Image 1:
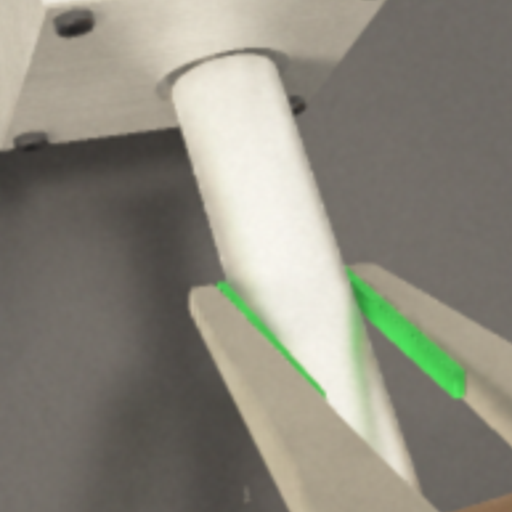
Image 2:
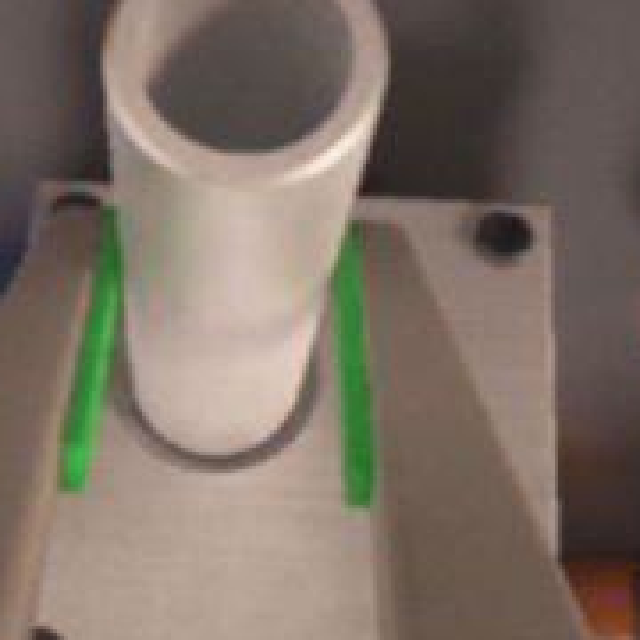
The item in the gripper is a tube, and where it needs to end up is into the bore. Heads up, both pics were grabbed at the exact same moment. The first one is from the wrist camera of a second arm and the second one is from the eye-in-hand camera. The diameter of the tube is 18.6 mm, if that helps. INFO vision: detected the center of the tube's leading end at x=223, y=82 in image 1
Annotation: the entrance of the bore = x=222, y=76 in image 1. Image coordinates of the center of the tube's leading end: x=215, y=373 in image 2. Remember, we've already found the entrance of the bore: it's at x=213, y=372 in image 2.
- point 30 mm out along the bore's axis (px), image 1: x=267, y=238
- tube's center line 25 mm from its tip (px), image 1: x=264, y=210
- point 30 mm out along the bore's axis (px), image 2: x=219, y=253
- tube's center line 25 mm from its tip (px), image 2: x=221, y=307
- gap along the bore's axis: 1.4 mm
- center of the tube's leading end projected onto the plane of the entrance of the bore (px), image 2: x=215, y=378
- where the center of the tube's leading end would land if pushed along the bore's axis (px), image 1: x=221, y=75

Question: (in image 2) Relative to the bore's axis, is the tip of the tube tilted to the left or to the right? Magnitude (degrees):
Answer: 1° left

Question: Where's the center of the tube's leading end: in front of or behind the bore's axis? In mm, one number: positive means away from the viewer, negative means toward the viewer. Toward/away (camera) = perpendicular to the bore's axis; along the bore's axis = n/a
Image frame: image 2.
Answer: -0.7

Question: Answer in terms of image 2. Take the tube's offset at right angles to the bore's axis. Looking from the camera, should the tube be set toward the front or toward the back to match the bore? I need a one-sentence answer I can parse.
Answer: It should be set toward the back.

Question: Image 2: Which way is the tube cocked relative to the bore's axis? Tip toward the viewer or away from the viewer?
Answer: away

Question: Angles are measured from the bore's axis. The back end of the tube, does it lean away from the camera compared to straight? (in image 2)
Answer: No
